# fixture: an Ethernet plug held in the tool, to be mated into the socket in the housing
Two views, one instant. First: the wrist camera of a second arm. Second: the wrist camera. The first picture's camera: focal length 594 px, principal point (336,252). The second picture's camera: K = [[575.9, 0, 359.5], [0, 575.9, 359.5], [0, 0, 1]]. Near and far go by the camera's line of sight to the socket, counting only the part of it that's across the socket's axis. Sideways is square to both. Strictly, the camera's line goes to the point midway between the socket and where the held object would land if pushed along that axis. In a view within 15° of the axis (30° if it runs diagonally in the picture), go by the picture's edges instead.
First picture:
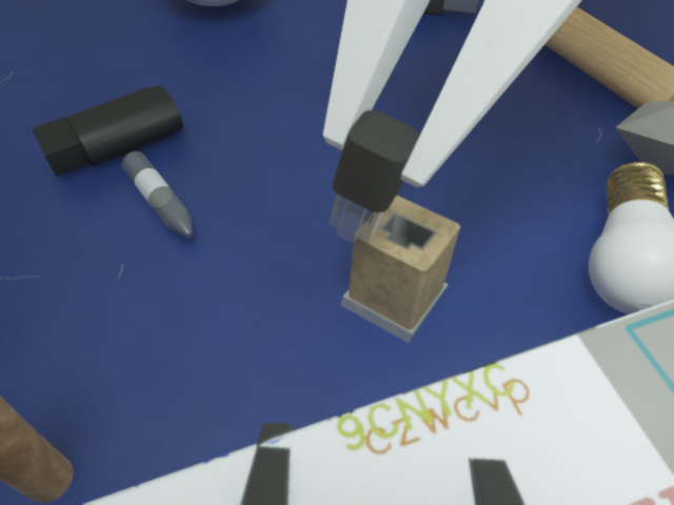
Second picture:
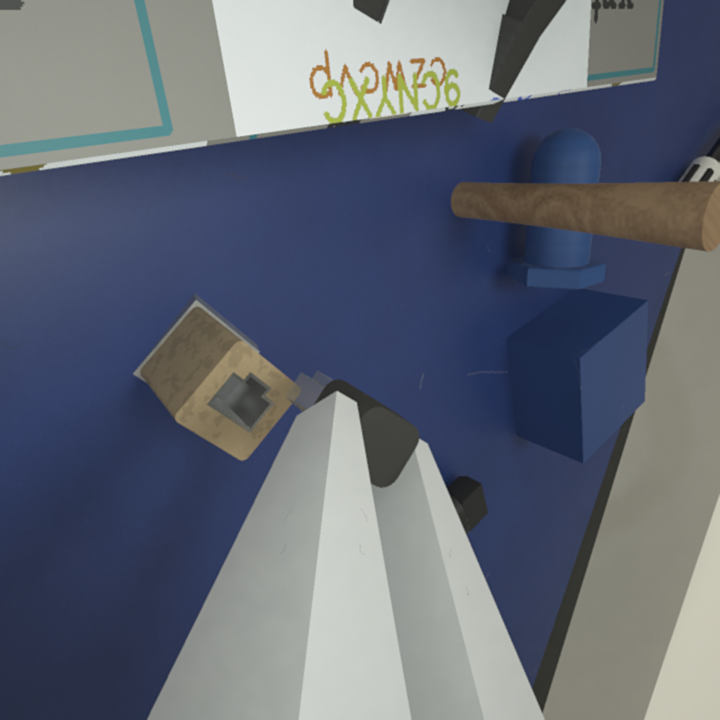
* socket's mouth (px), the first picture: (408,230)
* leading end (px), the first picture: (352,226)
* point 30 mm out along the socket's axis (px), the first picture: (425,140)
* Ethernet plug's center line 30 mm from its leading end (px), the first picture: (382,142)
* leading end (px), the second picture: (312,395)
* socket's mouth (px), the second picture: (241,403)
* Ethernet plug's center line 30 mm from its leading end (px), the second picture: (375,443)
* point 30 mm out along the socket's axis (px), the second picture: (310,470)
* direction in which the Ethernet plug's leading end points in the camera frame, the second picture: [-0.46, -0.25, 0.85]
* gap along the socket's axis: 3.8 mm
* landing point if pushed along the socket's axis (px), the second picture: (304,388)
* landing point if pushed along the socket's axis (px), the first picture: (351,236)

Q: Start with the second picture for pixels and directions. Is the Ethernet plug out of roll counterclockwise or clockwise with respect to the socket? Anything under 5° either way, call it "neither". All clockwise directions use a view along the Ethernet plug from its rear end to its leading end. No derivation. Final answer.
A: counterclockwise

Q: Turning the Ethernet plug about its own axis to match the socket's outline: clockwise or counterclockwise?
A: clockwise

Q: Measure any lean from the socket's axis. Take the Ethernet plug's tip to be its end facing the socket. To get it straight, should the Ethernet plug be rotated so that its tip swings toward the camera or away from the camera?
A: Toward the camera

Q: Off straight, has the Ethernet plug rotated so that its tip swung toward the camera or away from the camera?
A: Away from the camera

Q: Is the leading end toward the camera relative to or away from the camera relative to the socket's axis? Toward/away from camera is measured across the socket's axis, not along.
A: away

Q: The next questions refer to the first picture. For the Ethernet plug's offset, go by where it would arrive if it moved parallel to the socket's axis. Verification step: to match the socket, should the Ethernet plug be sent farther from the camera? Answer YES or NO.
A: YES

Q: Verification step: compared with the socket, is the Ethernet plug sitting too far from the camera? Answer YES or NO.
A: NO

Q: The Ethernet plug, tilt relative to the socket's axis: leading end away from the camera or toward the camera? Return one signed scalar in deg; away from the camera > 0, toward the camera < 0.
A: 5
